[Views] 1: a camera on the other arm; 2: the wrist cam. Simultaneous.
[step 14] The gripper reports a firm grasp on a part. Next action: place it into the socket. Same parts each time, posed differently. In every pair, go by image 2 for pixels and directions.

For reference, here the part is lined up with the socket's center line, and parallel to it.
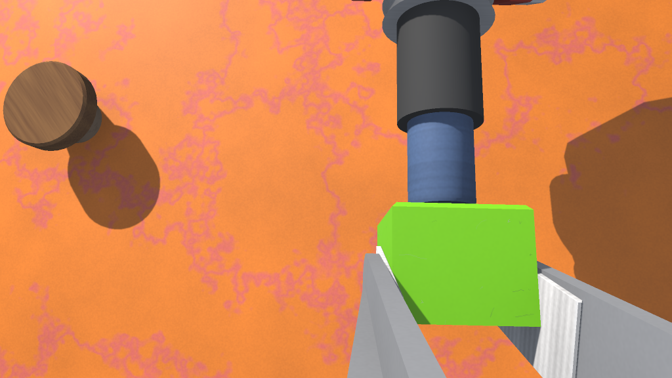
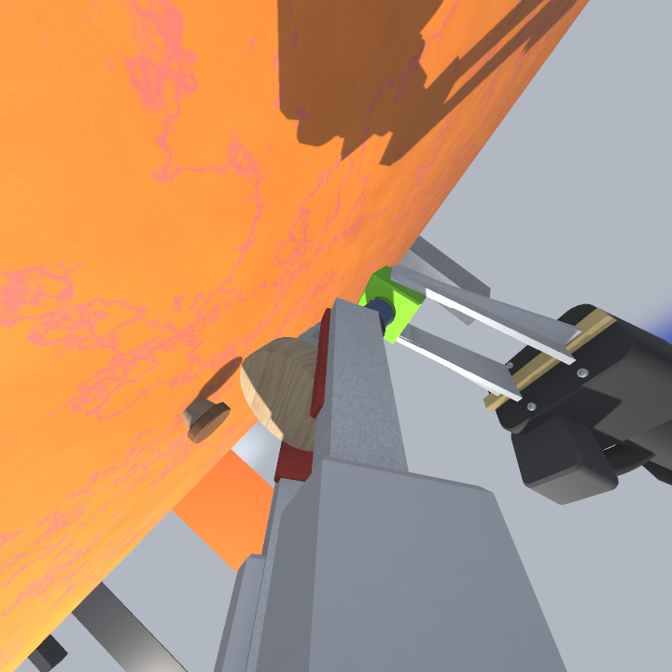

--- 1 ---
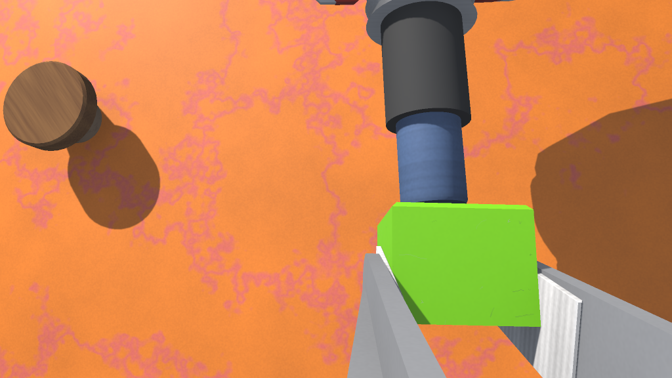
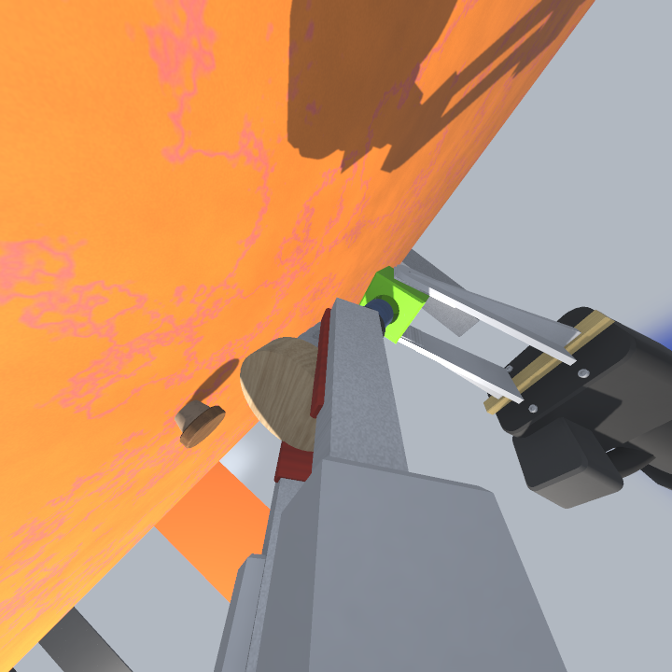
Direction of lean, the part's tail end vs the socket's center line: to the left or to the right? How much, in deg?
1.2° left

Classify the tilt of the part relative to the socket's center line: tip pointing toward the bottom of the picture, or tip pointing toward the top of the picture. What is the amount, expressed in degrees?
2.7° up

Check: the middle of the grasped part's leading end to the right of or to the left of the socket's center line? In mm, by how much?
1.8 mm left
